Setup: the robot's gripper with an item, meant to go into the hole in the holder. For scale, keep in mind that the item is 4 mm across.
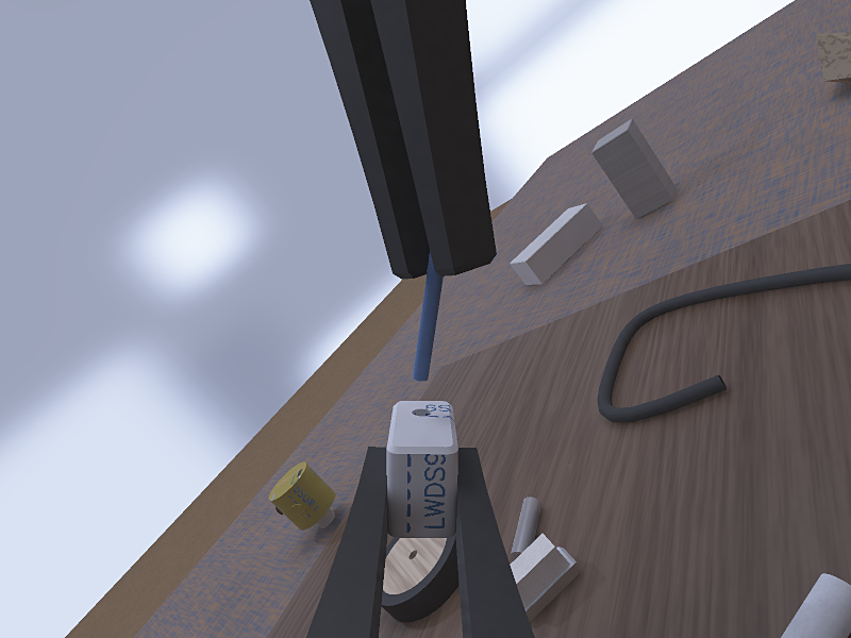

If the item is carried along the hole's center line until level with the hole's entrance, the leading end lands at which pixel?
(420, 414)
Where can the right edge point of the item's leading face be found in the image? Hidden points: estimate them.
(428, 378)
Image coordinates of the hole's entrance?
(421, 412)
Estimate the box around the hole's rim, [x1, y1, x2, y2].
[412, 408, 431, 416]
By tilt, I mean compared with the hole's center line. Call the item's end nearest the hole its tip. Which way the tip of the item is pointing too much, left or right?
It points too much to the left.
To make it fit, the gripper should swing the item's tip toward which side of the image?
Right
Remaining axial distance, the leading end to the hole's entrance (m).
0.010 m
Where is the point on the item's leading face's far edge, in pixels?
(420, 374)
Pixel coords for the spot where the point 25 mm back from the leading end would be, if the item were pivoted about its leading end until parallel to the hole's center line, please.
(421, 281)
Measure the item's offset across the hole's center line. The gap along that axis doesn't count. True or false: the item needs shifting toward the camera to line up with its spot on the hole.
False
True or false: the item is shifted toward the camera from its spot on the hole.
True
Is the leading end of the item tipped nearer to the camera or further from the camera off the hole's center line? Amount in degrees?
Further, 9°
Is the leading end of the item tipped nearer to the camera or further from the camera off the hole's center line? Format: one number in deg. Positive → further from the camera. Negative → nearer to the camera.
9
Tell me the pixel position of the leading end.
(420, 377)
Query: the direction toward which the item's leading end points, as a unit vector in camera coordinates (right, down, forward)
[-0.13, 0.92, 0.36]
